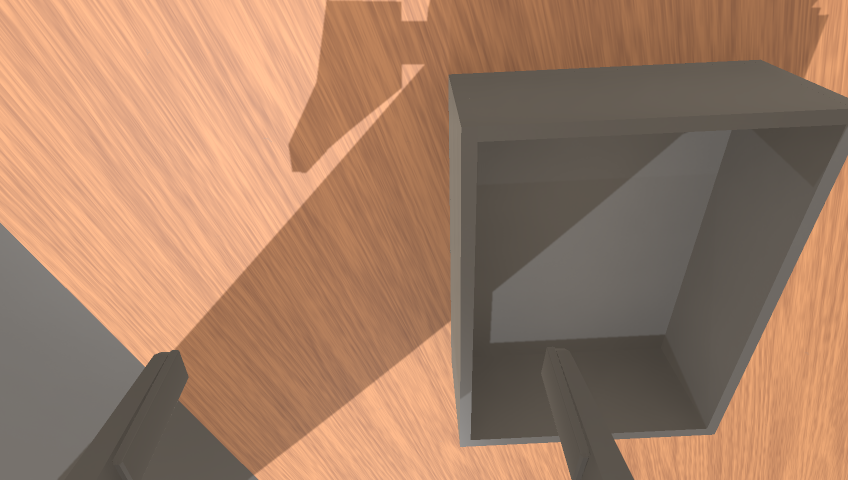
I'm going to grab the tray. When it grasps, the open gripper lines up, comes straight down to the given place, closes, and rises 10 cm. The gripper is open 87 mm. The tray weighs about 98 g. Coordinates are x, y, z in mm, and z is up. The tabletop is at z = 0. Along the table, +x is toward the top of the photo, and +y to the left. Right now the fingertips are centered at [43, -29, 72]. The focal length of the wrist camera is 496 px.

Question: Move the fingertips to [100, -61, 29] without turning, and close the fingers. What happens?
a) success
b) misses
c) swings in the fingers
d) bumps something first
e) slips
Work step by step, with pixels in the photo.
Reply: Open fingertips: [317, 74] and [658, 77]
Their height above the table: 29 mm
Way in: a finger hits the tray at [696, 116].
Answer: d

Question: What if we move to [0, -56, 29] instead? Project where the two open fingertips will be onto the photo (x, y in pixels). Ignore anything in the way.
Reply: [337, 352] and [574, 350]

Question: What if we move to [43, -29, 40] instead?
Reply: [225, 278] and [518, 277]

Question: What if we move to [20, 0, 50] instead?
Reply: [137, 361] and [423, 359]
